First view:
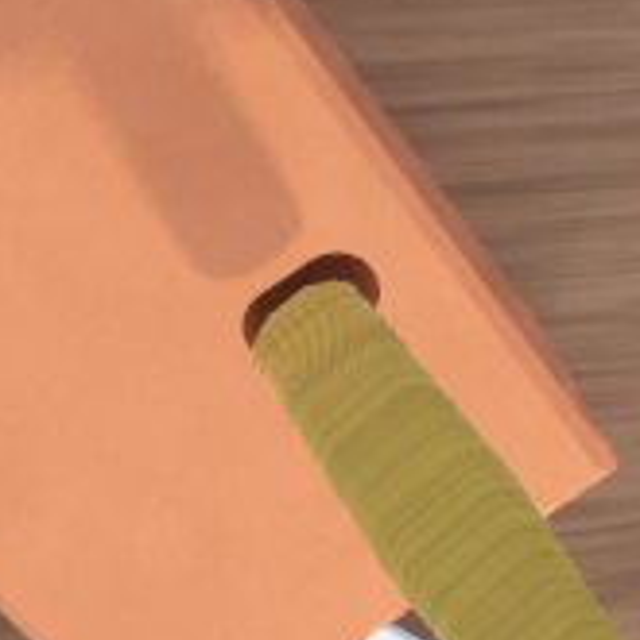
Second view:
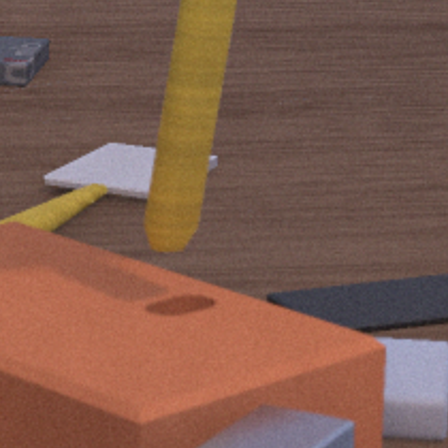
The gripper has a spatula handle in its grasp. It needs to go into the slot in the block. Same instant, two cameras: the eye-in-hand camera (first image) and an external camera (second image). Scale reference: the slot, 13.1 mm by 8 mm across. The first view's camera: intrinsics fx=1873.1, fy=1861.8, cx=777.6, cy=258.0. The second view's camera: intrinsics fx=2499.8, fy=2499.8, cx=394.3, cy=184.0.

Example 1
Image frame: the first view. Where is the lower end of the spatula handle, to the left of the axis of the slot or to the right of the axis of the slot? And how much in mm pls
left, 1 mm
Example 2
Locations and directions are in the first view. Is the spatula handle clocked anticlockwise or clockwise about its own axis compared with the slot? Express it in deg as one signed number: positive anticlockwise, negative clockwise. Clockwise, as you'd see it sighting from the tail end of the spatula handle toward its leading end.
3
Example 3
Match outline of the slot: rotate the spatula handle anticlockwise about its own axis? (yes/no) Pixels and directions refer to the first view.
no
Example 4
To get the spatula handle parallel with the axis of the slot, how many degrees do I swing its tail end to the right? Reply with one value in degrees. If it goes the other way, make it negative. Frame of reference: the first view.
-9
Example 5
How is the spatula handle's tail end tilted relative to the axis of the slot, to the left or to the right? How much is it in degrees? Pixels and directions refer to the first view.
right, 9°
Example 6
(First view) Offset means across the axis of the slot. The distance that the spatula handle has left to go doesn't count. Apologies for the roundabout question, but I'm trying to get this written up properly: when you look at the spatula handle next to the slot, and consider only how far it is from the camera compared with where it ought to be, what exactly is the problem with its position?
It's too close to the camera
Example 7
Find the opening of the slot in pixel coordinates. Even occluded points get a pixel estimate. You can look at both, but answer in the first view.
(311, 309)
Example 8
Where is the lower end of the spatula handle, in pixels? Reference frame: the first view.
(297, 315)
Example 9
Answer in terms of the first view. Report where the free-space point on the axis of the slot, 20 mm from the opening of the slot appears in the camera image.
(336, 401)
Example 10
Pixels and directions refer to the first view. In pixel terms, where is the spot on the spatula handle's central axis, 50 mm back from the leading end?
(490, 578)
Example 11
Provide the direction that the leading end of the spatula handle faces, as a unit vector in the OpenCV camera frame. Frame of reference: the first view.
[-0.46, -0.31, 0.83]
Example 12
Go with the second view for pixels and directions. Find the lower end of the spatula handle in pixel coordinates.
(166, 248)
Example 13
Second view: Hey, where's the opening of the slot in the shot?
(180, 305)
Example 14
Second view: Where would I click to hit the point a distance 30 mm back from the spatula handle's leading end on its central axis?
(197, 70)
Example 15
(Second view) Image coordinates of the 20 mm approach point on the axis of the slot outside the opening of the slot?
(183, 187)
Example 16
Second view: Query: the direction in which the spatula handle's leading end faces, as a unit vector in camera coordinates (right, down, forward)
[-0.18, 0.97, 0.18]
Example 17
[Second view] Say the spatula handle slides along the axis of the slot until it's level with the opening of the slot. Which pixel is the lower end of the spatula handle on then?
(165, 300)
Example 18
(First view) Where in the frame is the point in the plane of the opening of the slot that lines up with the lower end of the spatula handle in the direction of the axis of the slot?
(288, 278)
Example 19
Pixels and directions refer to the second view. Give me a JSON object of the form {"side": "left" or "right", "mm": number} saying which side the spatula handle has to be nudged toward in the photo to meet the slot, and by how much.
{"side": "right", "mm": 3}
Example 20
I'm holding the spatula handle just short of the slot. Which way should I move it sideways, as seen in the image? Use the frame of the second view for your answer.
Right.
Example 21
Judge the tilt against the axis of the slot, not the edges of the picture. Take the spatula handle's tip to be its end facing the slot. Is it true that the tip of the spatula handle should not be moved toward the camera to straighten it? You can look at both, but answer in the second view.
Yes
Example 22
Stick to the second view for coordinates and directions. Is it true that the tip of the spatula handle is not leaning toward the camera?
No
